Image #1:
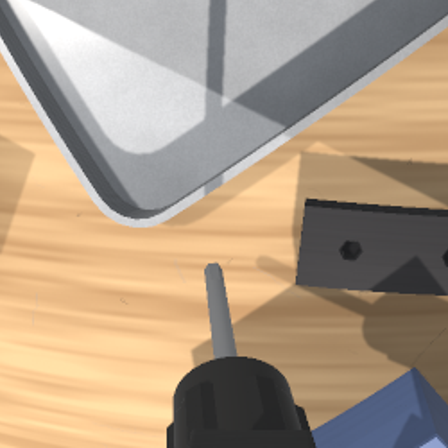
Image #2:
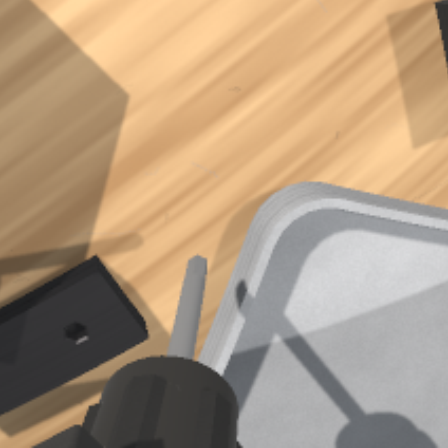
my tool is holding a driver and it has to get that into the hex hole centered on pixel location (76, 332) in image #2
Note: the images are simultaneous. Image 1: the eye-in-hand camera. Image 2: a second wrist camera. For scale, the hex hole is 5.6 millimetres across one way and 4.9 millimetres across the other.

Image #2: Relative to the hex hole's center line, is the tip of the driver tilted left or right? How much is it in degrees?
right, 14.7 deg

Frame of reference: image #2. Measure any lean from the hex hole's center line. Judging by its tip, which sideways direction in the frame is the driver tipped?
Right

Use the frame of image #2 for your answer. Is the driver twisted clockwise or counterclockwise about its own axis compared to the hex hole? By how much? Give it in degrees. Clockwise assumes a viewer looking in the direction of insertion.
counterclockwise, 5.0 deg

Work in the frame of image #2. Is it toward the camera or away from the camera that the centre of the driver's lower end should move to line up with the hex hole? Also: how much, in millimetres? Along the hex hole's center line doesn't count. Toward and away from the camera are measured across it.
away, 19 mm

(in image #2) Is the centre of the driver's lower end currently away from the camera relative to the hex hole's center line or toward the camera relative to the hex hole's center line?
toward
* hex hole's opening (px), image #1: (350, 250)
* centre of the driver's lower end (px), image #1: (213, 269)
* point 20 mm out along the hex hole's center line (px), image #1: (355, 273)
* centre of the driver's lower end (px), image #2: (198, 263)
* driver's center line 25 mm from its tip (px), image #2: (187, 316)
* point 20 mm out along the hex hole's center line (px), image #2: (78, 375)
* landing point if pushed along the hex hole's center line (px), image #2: (188, 243)
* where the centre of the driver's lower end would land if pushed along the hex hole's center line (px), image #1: (220, 255)

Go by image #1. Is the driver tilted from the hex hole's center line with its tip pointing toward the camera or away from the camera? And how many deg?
toward, 6.5 deg

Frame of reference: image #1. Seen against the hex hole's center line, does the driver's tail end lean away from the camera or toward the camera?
away
